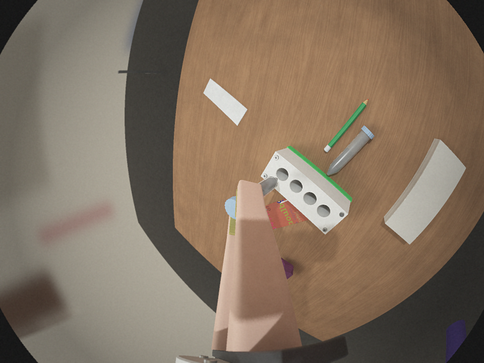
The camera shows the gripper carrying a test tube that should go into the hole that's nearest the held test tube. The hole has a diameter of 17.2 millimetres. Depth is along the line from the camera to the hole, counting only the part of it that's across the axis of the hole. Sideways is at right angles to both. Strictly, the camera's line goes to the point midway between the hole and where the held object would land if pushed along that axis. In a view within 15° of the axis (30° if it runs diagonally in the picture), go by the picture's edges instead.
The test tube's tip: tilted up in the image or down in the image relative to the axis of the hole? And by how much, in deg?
Up, 2°
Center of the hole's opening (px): (282, 174)
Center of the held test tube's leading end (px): (276, 179)
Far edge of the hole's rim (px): (277, 177)
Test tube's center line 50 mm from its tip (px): (254, 194)
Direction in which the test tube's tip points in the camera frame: [0.58, -0.31, 0.76]
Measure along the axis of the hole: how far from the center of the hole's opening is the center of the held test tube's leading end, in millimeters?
Unclear from this far: roughly 3 to 26 mm. A closer look would help.
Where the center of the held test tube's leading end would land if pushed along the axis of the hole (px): (282, 175)
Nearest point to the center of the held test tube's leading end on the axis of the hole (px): (276, 178)
